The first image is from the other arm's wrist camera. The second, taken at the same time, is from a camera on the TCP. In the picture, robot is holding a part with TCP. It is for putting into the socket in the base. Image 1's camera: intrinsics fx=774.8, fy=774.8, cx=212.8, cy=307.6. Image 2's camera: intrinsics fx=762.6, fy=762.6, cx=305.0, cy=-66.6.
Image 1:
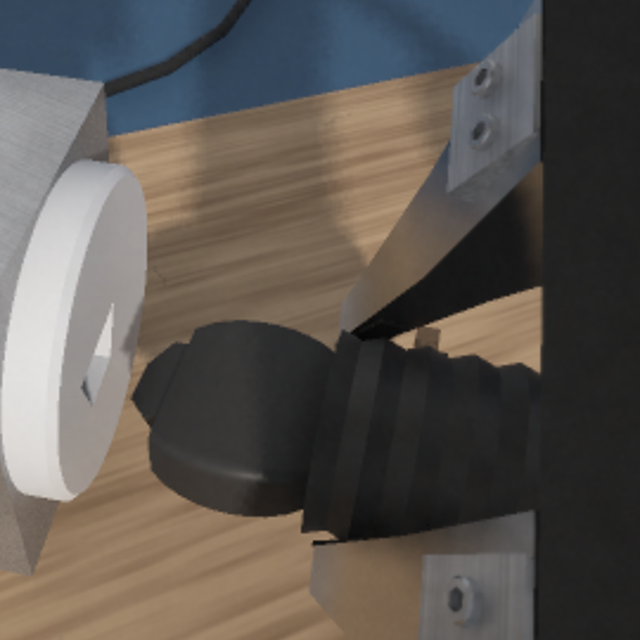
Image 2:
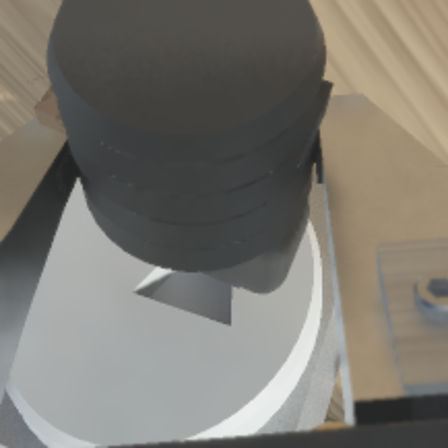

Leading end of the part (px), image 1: (139, 388)
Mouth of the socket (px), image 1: (99, 362)
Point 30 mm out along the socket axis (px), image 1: (258, 390)
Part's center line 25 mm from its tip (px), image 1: (272, 417)
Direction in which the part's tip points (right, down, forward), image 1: [-0.96, -0.18, 0.22]
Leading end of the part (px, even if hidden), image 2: (206, 255)
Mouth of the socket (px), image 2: (192, 281)
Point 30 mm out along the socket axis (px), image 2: (172, 190)
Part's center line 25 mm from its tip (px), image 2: (200, 190)
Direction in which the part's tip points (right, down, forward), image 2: [-0.05, 0.73, 0.69]
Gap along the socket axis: 8.4 mm
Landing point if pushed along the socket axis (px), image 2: (210, 279)
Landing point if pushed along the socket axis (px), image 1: (95, 381)
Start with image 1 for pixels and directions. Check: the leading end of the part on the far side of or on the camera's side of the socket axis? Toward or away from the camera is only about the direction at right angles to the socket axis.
Camera's side
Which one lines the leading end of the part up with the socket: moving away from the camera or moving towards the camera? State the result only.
Away
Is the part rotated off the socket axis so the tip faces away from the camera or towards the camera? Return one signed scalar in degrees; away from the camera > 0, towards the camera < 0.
7
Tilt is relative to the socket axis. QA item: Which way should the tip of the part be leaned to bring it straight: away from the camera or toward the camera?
The tip should be leaned 7° toward the camera.
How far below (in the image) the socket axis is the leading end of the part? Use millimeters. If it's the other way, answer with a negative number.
3.5
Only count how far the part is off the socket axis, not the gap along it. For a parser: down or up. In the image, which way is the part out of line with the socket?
down
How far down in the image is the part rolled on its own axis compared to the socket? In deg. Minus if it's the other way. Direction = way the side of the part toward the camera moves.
-2
